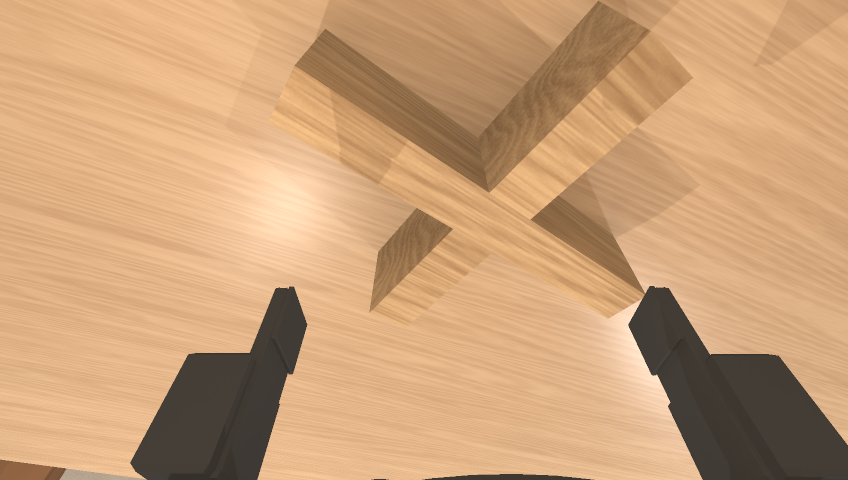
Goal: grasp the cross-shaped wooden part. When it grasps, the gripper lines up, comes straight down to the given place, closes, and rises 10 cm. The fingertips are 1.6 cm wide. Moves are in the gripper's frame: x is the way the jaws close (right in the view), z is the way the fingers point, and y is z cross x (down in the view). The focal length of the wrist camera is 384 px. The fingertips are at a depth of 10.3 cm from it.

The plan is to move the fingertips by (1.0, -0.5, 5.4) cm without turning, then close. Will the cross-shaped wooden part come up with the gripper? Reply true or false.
true

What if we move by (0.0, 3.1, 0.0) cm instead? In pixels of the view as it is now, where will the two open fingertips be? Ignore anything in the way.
(322, 366) and (603, 367)
